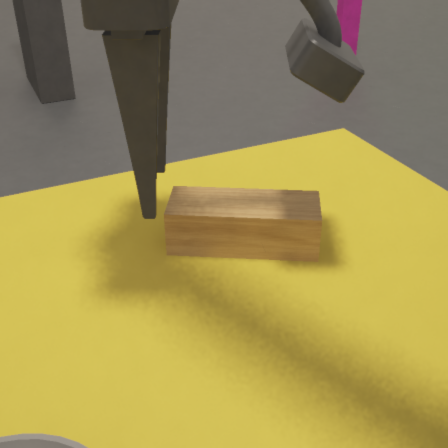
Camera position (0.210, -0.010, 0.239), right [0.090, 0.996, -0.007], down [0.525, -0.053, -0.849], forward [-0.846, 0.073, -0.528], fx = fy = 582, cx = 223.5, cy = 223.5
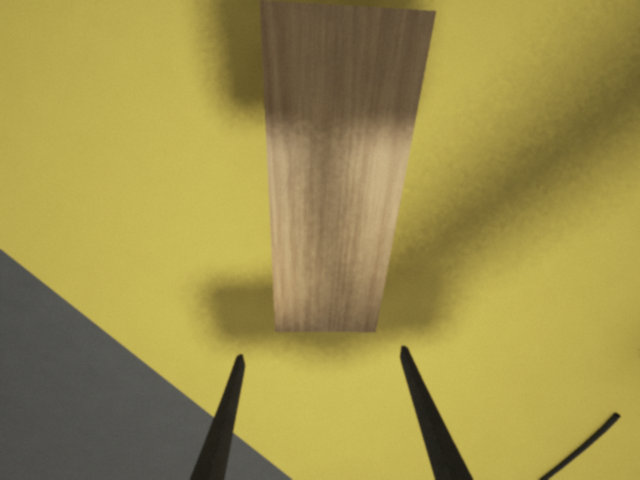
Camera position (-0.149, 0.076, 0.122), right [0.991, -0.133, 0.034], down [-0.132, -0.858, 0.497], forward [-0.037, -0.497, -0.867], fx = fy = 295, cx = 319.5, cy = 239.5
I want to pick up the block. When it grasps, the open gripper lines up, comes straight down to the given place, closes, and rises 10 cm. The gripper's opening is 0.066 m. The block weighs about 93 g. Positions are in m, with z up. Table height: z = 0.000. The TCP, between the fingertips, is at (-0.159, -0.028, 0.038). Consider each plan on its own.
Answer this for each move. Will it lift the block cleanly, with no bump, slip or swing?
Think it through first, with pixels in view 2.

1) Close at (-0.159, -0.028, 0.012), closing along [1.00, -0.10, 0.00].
Open fingertips: (254, 315) and (386, 308)
Their height above the table: 0.012 m
Way in: clear.
Between the pads: nothing. They close 0.004 m to the side of it.
Answer: No.

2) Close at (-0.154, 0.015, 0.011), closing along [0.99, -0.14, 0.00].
Open fingertips: (242, 236) and (396, 234)
Their height above the table: 0.011 m
Way in: clear.
The fingers overlap it by 0.023 m from their tips.
Width at the pads: 0.042 m
Once gripped, the pads press on it head-on.
Weight: about 93 g
Center of mass: (330, 195), 0.021 m horizontally from the middle of where it's gripped
The pads can hold that.
Answer: Yes.

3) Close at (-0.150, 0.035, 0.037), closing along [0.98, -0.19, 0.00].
Open fingertips: (220, 214) and (426, 223)
Their height above the table: 0.037 m
Way in: clear.
Between the pads: nothing. They close 0.003 m short of it.
Answer: No.

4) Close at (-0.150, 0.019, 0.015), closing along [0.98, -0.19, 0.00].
Open fingertips: (245, 227) and (406, 233)
Their height above the table: 0.015 m
Way in: clear.
The fingers overlap it by 0.019 m from their tips.
Width at the pads: 0.041 m
Once gripped, the pads press on it head-on.
Weight: about 93 g
Center of mass: (330, 195), 0.016 m horizontally from the middle of where it's gripped
The pads can hold that.
Answer: Yes.

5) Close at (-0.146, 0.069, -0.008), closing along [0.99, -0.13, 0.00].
Open fingertips: (233, 89) and (402, 89)
Their height above the table: -0.008 m
Way in: a finger hits the table at (406, 100).
Answer: No.
